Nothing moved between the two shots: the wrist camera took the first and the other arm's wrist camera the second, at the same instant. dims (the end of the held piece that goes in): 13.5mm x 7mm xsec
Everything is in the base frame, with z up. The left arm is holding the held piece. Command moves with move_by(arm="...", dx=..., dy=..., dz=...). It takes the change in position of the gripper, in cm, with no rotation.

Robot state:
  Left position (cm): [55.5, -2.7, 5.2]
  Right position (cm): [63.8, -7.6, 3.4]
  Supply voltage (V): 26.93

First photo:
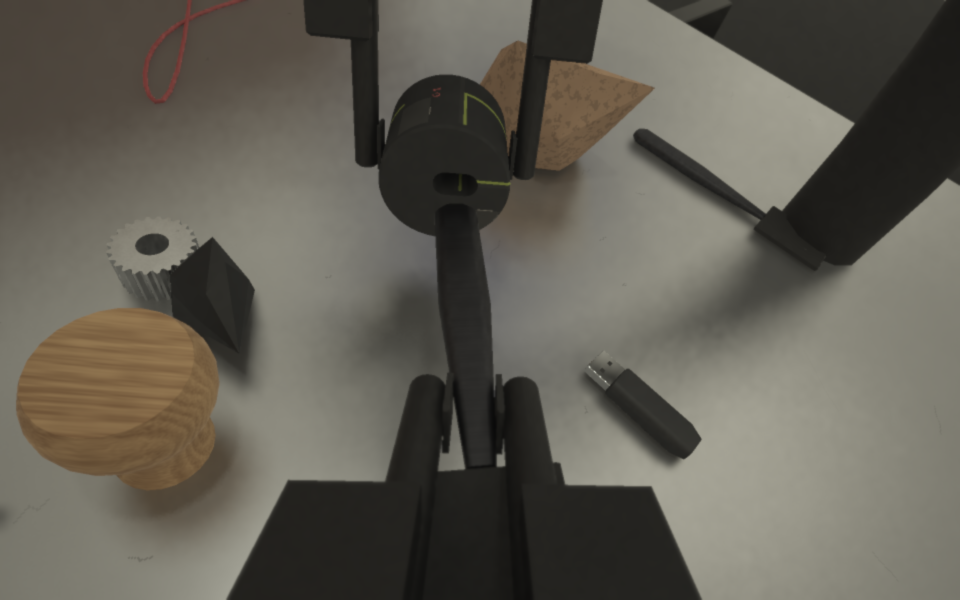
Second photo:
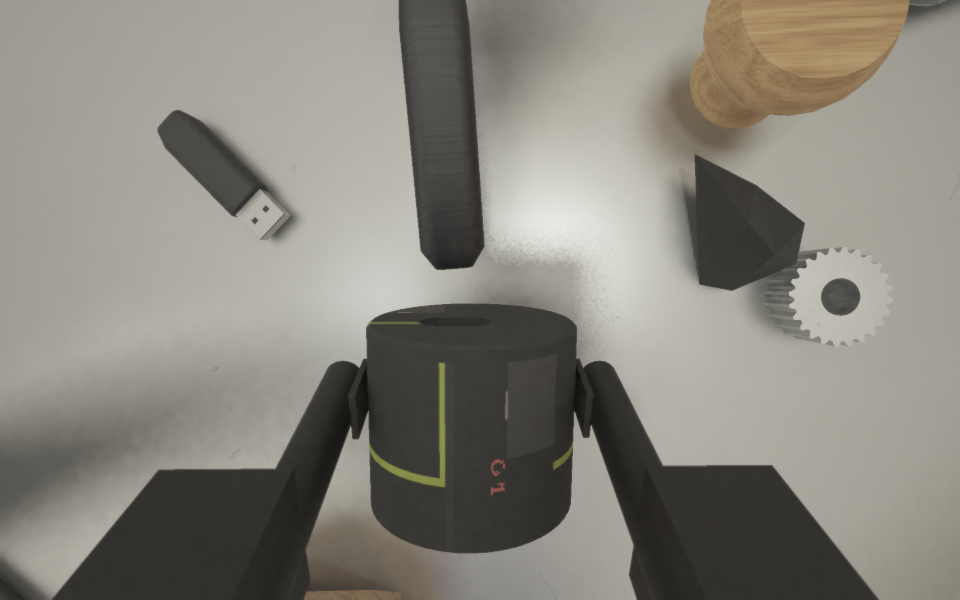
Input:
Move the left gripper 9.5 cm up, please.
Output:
move_by(arm="left", dx=0.0, dy=0.0, dz=9.5)
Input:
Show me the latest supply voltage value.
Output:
26.93 V
